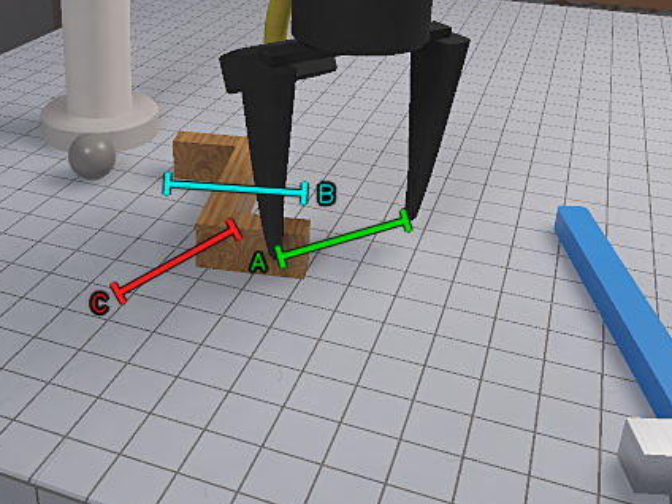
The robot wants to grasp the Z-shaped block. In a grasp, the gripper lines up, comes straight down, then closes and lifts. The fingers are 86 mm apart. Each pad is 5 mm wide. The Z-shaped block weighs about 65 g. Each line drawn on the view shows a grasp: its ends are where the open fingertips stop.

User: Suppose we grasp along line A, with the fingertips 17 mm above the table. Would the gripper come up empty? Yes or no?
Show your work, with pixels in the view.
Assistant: Open fingertips: (280, 256) and (405, 220)
Way in: clear.
The fingers overlap it by 11 mm from their tips.
They only catch its edge, so the first finger pushes it aside.
Answer: Yes
